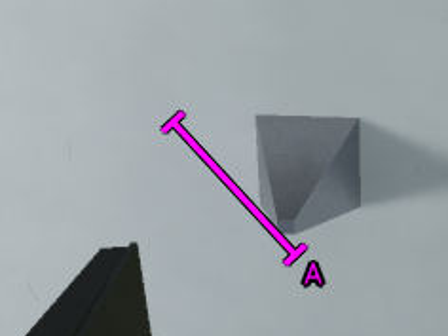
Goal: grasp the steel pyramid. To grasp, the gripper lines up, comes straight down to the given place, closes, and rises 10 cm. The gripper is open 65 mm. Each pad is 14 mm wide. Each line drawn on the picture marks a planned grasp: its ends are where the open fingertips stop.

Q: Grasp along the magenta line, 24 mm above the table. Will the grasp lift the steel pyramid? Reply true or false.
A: false
